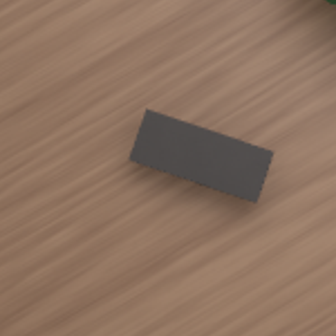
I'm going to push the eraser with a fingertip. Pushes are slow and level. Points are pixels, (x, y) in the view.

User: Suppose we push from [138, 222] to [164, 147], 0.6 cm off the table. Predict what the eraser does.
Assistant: It slides, and turns clockwise by about 30° (seen from above).
